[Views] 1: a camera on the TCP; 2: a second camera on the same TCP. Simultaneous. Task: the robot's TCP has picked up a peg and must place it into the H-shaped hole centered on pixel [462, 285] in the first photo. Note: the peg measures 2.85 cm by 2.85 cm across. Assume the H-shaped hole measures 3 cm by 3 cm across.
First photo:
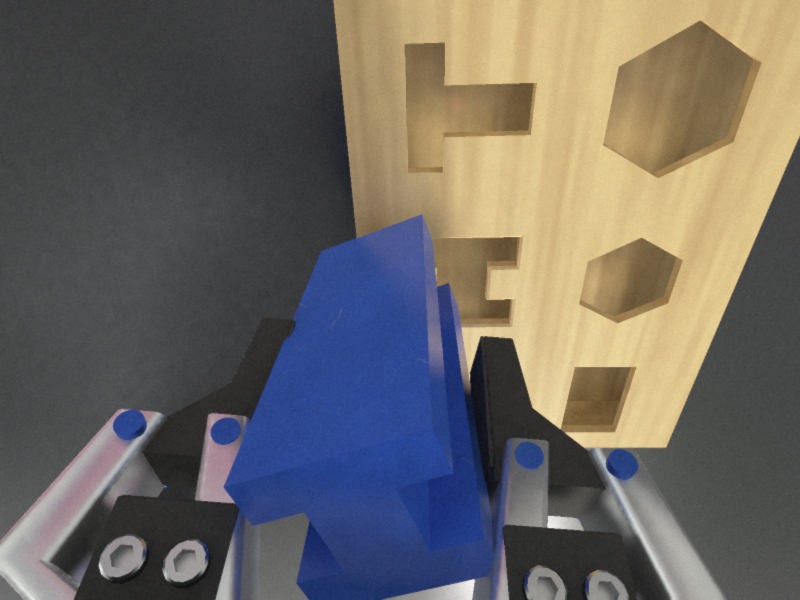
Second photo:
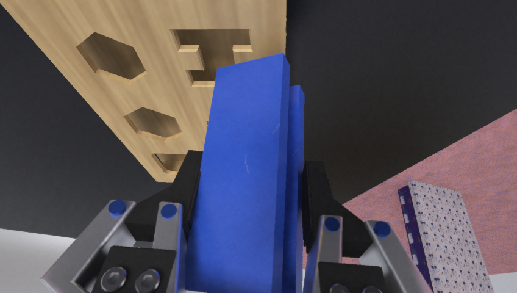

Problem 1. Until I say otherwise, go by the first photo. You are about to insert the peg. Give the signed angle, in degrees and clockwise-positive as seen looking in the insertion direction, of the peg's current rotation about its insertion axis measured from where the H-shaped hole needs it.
-19.7°
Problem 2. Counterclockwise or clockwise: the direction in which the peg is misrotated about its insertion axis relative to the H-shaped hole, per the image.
counterclockwise
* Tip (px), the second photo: (263, 82)
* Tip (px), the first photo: (391, 279)
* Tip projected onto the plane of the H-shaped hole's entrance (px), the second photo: (264, 72)
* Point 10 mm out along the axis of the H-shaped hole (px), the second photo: (213, 78)
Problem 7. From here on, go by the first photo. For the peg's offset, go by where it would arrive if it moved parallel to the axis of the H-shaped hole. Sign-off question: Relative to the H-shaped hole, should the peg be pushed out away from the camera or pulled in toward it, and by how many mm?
Out away from the camera, 6.5 mm
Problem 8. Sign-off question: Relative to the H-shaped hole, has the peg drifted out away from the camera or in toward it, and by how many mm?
In toward the camera, 6.5 mm
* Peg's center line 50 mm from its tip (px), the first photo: (380, 395)
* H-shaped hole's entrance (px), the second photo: (217, 61)
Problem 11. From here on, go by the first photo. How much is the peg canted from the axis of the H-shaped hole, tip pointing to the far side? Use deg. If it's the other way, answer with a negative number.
+8.8
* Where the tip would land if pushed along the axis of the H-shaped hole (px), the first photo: (392, 267)
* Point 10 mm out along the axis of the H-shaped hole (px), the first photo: (464, 306)
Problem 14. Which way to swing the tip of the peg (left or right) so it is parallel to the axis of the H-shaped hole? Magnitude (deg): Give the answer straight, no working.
Right, 0.8°
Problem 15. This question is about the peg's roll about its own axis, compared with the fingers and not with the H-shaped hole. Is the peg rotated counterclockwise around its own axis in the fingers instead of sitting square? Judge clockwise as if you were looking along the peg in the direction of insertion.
Yes
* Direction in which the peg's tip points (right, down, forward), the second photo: [0.07, -0.91, 0.41]
